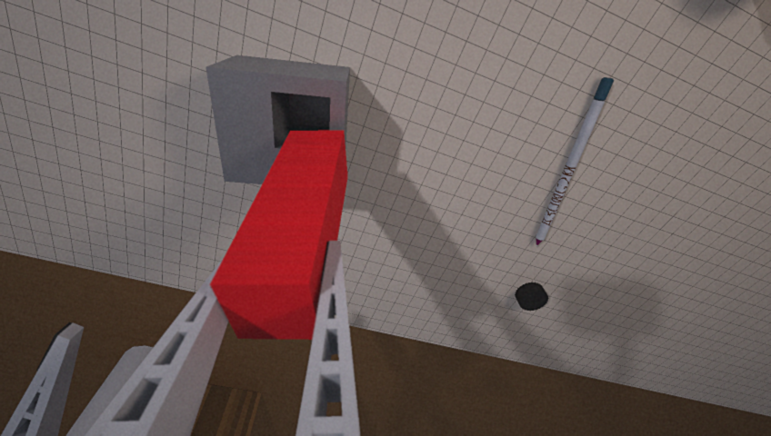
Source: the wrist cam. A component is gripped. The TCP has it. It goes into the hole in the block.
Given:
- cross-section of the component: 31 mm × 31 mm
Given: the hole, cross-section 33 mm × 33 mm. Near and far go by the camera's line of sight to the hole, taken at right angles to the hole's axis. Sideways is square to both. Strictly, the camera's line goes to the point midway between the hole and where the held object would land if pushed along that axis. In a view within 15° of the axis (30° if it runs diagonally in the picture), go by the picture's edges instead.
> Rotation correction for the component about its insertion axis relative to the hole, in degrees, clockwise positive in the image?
+7
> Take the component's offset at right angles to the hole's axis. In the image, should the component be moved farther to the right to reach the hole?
No
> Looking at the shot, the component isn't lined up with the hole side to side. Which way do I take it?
Left
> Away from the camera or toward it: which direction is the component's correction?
Toward the camera.
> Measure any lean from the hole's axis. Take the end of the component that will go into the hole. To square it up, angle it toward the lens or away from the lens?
Away from the lens
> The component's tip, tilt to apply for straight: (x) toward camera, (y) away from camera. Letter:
y
